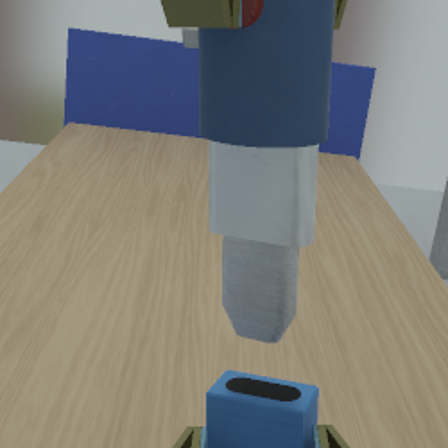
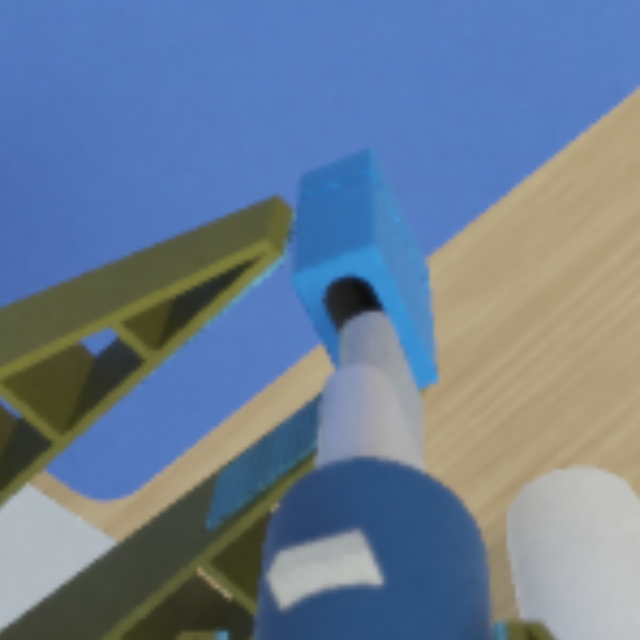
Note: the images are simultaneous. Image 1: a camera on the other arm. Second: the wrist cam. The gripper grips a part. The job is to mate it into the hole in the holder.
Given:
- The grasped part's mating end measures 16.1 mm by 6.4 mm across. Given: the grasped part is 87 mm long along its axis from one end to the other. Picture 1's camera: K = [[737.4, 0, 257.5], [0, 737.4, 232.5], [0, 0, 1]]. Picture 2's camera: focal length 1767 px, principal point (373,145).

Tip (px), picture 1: (258,336)
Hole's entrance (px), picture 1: (262,389)
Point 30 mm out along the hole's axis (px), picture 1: (265,251)
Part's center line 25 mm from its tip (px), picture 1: (260,222)
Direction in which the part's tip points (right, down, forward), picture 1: [-0.02, 0.94, 0.33]
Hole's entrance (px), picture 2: (365,331)
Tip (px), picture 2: (382,345)
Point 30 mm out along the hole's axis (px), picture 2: (366,457)
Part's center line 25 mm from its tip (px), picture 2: (379,462)
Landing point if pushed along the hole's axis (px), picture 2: (381,306)
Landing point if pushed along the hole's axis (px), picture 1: (257,380)
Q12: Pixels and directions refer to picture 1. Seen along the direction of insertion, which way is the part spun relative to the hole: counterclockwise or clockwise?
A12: It's spun clockwise.
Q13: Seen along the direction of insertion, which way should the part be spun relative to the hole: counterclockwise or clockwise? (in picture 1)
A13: It should be spun counterclockwise.
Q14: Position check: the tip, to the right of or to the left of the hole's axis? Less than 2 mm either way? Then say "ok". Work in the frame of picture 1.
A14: ok
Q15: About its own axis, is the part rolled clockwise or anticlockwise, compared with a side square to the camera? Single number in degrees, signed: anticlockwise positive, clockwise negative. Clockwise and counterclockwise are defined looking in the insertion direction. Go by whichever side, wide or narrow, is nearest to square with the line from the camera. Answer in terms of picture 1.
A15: -24
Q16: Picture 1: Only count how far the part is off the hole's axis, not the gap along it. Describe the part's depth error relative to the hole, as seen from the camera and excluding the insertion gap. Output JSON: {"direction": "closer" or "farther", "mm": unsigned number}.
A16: {"direction": "farther", "mm": 3.9}
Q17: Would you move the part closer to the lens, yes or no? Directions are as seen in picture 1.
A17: Yes
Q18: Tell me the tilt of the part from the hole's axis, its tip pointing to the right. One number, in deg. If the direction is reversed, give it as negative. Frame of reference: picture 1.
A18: -1
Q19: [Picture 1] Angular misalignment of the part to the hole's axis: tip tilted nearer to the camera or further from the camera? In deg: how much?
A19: 2° further
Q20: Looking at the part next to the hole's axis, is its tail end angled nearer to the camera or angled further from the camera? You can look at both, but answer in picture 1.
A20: Nearer
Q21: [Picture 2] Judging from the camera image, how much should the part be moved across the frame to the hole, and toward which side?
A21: 2.1 mm toward the left
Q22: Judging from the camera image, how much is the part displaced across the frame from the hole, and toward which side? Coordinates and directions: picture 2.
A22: 2.1 mm toward the right
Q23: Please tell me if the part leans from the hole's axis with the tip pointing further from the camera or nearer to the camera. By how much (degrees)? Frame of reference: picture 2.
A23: 2° nearer
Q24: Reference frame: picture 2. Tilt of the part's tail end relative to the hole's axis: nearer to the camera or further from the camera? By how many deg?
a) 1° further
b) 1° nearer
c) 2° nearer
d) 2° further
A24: d
